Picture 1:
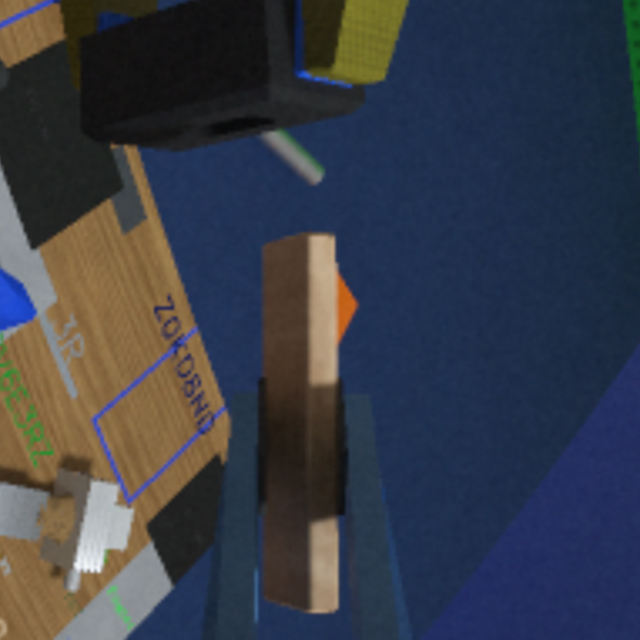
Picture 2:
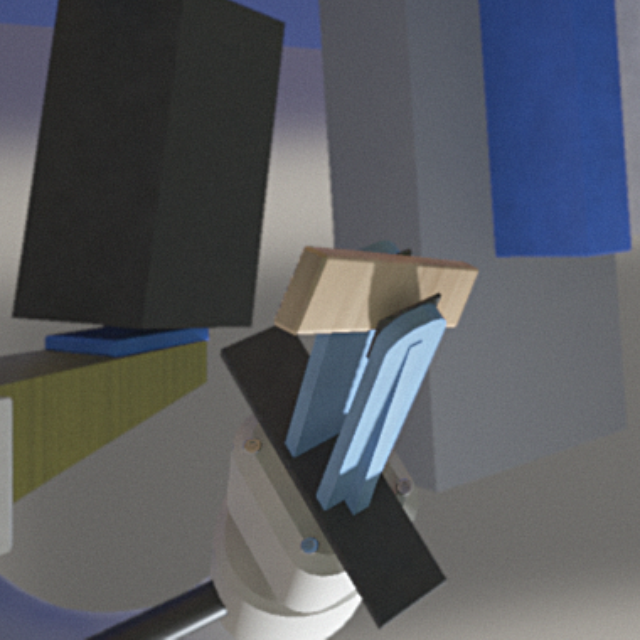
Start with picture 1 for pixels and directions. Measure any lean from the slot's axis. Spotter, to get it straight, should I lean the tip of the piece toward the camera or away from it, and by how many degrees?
Toward the camera, 5°

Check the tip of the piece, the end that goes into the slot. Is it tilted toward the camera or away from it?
Away from it

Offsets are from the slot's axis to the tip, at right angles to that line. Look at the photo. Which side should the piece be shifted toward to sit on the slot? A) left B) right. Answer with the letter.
A

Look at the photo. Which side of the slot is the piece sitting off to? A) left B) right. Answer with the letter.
B

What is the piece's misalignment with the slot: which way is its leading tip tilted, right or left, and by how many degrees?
Right, 5 degrees

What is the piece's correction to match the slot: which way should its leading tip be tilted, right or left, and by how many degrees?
Left, 5 degrees

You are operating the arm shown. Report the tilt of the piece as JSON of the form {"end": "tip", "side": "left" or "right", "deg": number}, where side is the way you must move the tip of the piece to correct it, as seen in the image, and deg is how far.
{"end": "tip", "side": "left", "deg": 5}

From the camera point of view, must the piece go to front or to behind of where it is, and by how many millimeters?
To behind, 11.8 mm

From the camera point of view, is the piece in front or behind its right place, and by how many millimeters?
In front, 11.8 mm

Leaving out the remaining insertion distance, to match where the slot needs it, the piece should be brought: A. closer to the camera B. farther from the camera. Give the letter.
B
